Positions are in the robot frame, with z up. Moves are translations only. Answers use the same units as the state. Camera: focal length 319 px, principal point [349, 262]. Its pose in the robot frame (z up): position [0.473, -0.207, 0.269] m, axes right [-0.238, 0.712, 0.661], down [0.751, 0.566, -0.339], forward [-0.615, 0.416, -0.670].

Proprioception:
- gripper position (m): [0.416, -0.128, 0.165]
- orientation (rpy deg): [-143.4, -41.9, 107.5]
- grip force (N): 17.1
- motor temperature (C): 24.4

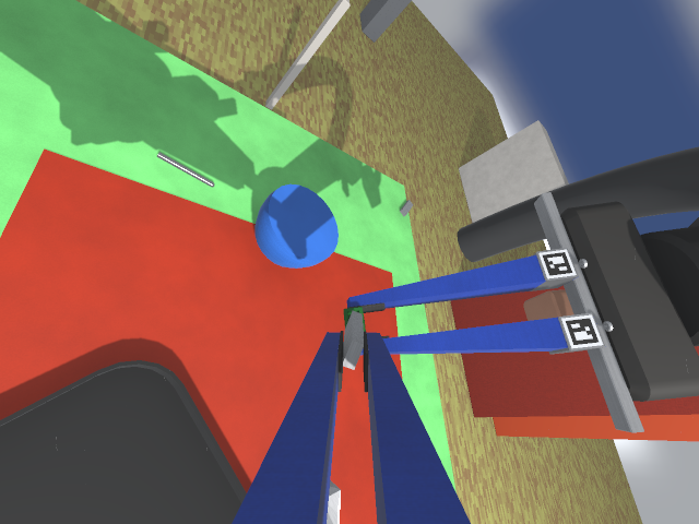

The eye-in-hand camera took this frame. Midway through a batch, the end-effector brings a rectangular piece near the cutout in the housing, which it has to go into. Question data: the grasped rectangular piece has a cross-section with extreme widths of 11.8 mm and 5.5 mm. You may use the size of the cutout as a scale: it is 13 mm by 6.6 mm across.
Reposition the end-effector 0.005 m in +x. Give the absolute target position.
[0.421, -0.128, 0.165]
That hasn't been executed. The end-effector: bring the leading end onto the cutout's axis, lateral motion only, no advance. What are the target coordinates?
[0.416, -0.128, 0.165]
